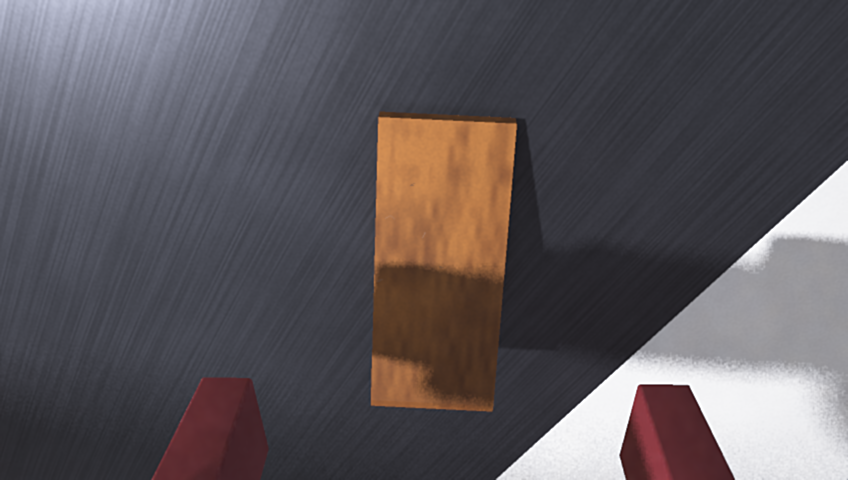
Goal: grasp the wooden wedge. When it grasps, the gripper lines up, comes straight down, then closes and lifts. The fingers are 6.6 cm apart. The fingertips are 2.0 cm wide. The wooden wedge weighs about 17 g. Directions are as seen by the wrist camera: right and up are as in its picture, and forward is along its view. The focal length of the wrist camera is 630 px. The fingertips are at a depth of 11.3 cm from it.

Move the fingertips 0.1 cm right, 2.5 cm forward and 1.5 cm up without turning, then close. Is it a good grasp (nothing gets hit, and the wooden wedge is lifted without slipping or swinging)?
No.

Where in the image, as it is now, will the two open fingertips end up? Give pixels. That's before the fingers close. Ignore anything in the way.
(295, 317) and (596, 321)

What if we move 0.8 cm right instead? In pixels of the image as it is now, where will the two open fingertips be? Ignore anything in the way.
(304, 416) and (672, 422)
